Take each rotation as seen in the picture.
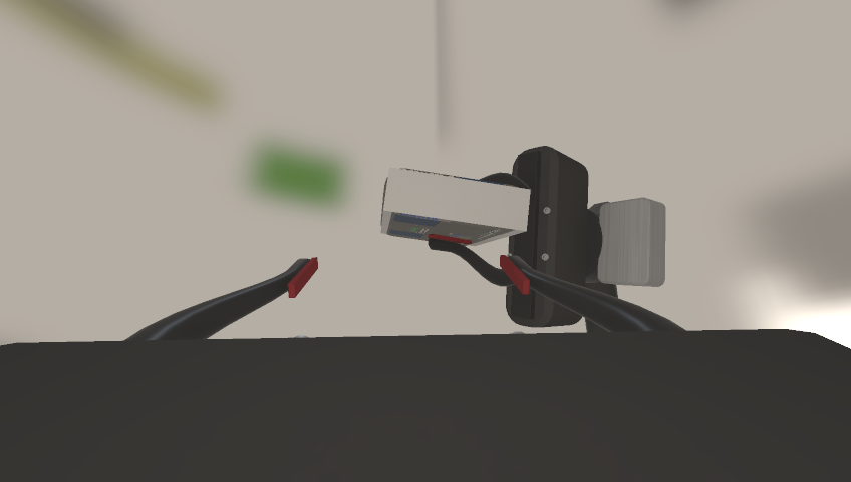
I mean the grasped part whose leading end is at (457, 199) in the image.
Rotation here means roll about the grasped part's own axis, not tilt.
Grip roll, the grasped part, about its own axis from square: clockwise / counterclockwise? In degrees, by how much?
3° clockwise

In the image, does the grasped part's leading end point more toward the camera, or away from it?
toward
